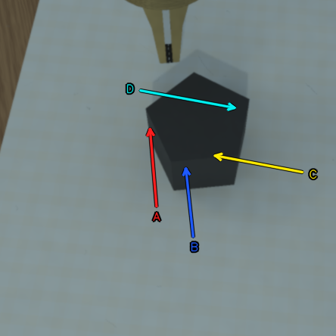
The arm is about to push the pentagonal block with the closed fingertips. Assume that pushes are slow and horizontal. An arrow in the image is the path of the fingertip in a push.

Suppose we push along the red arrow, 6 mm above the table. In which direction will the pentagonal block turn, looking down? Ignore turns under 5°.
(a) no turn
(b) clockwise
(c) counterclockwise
b
